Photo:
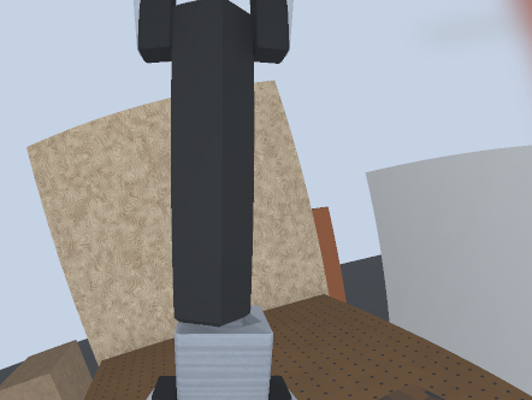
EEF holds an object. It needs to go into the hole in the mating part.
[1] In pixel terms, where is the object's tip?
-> [210, 316]

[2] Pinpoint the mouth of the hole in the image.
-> [222, 317]

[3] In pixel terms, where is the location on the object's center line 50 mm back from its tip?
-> [210, 104]

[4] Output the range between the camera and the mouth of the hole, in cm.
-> 8.9 cm

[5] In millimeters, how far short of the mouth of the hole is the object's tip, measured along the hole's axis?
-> 1.5 mm

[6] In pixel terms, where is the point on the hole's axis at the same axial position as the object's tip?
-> [222, 312]

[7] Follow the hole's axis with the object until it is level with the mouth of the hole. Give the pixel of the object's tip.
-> [210, 322]

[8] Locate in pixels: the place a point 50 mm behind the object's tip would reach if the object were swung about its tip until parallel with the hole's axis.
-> [210, 103]

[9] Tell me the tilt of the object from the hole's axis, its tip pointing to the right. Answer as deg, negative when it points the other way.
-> 0

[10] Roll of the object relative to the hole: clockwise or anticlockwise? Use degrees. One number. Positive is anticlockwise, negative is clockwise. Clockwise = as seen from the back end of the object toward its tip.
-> 14

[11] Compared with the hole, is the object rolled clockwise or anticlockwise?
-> Anticlockwise

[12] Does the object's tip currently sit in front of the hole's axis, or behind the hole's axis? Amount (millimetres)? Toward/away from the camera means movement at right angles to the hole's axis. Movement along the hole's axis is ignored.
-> In front, 3.6 mm
